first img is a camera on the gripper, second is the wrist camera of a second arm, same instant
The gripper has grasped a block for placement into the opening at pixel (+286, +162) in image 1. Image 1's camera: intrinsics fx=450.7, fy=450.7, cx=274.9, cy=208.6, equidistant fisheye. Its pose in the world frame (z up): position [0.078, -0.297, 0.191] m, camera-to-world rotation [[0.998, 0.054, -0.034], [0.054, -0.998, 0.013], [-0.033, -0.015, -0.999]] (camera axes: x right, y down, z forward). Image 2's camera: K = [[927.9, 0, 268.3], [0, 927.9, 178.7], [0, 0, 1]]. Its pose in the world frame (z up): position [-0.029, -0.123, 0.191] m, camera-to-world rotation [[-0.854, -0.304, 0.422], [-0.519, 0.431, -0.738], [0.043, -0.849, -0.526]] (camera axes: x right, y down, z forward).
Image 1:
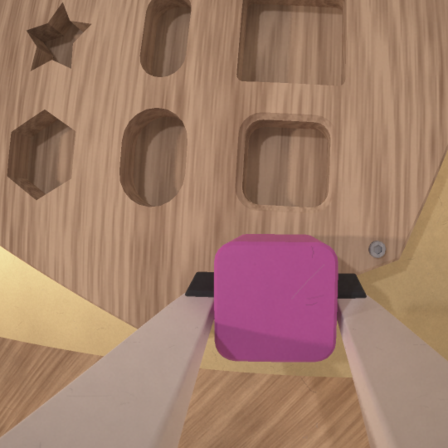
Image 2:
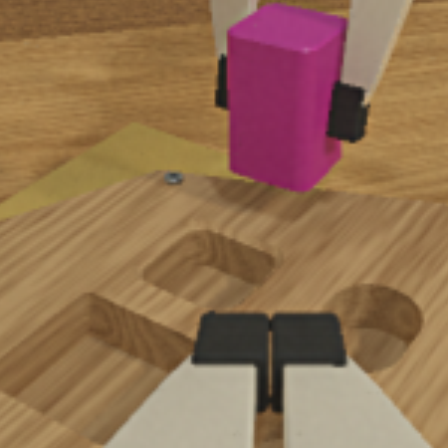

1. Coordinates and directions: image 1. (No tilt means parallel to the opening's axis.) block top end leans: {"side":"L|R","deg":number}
{"side":"R","deg":2}
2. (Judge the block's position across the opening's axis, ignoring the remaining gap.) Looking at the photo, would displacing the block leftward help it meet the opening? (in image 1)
No
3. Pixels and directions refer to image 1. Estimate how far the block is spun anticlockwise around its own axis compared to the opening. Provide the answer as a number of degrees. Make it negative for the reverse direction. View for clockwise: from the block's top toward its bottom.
3
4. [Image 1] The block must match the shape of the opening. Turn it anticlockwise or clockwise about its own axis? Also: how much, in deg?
3° clockwise
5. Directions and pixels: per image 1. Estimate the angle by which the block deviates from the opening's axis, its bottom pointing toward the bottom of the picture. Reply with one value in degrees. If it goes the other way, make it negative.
0
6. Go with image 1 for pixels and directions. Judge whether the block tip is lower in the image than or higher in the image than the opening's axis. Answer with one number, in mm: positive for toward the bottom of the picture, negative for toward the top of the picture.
34.8
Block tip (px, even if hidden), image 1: [275, 277]
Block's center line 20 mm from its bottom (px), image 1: [275, 288]
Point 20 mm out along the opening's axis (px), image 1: [285, 153]
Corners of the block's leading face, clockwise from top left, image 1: [235, 235], [317, 236], [316, 317], [235, 316]
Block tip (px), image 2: [285, 163]
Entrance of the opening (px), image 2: [209, 261]
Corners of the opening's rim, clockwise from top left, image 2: [131, 270], [196, 218], [284, 253], [225, 310]
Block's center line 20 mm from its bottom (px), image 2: [287, 97]
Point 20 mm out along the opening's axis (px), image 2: [210, 195]
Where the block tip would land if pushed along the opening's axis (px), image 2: [283, 201]
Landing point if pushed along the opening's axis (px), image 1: [277, 272]
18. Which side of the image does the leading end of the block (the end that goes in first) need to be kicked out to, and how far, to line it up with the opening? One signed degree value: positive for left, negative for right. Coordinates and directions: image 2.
2°
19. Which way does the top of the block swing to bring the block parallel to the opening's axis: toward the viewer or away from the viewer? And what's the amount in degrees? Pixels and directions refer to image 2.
1° toward
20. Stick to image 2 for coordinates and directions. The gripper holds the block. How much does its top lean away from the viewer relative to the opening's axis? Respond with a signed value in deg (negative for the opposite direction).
1
